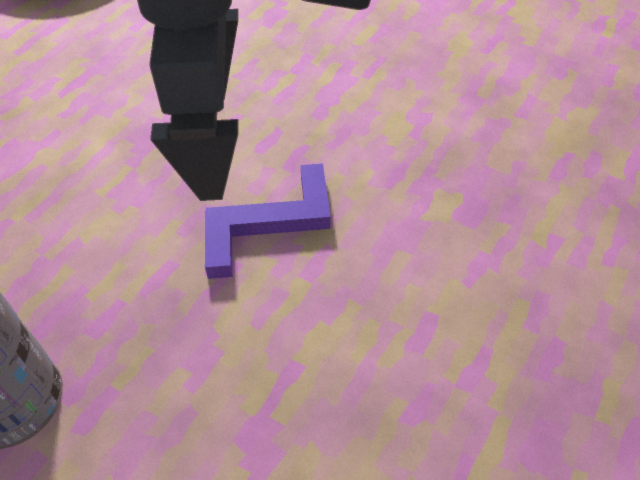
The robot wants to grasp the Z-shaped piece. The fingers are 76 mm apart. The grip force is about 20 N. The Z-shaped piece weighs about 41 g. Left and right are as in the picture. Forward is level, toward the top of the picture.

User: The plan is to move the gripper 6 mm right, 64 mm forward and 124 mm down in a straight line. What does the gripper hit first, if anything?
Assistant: Nothing
